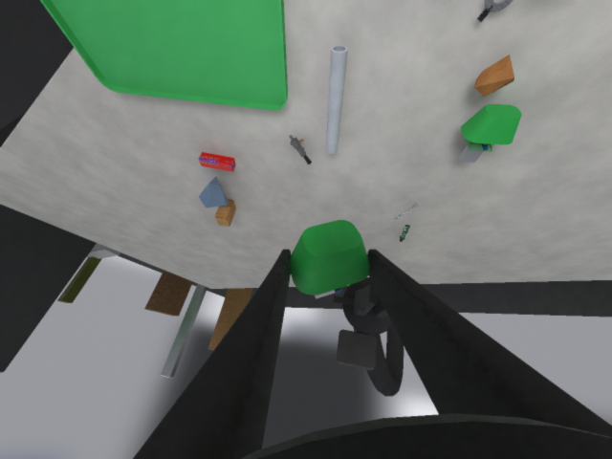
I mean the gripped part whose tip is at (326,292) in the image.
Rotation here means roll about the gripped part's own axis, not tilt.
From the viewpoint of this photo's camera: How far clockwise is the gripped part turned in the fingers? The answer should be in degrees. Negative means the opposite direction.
-18.7
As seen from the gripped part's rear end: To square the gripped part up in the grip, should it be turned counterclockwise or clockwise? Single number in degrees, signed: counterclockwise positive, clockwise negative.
-18.7
